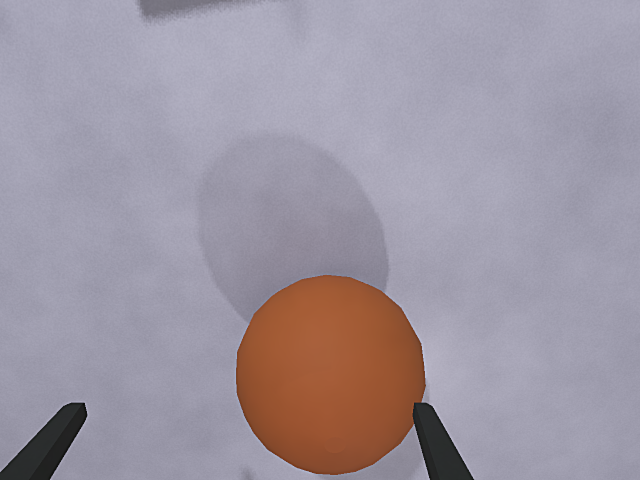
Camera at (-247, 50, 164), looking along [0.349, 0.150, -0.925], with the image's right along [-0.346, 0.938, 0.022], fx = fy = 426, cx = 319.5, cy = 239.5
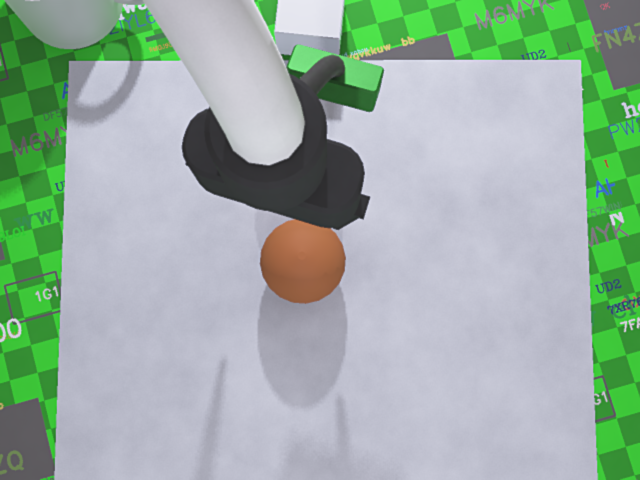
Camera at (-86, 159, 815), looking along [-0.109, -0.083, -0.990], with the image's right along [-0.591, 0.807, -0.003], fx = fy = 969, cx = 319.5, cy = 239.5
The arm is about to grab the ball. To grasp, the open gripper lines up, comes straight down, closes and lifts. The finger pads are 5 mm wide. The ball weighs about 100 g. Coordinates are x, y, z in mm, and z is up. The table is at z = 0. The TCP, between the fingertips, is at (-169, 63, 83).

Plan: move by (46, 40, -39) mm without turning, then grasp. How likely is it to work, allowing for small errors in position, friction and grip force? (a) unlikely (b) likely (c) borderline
a
